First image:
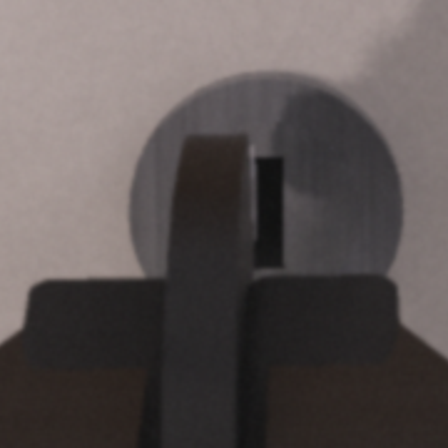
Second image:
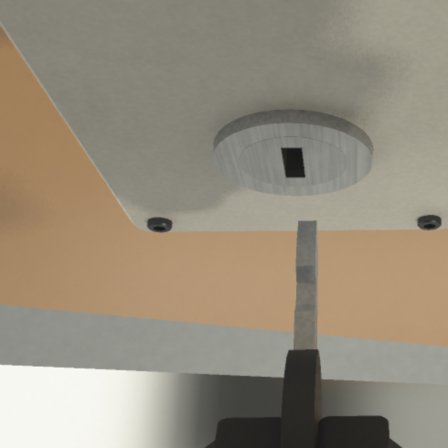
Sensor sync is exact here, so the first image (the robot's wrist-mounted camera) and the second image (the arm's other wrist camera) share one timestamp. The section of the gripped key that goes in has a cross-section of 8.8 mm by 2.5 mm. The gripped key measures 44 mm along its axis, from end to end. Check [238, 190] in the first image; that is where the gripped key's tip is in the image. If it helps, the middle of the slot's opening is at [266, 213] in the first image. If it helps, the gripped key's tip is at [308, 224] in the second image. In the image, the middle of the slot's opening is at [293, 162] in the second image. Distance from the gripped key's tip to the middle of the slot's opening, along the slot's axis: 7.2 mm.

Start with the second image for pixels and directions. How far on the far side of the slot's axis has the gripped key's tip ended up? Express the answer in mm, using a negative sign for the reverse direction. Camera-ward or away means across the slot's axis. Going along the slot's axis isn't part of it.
4
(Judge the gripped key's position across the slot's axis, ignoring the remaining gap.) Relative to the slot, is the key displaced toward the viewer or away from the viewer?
Away from the viewer
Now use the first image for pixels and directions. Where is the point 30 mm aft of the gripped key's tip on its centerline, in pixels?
[215, 377]
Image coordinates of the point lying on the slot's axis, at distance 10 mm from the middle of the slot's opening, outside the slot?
[262, 263]
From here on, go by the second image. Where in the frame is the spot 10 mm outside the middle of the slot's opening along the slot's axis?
[291, 231]
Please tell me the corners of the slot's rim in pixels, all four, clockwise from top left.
[280, 147], [301, 147], [305, 177], [285, 177]
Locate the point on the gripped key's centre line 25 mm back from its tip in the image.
[304, 412]
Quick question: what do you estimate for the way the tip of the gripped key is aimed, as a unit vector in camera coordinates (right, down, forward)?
[-0.02, -0.90, 0.44]
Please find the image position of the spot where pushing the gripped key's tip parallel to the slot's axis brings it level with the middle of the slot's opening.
[308, 177]
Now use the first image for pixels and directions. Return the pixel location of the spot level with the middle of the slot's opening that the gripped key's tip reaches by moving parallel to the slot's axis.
[242, 158]
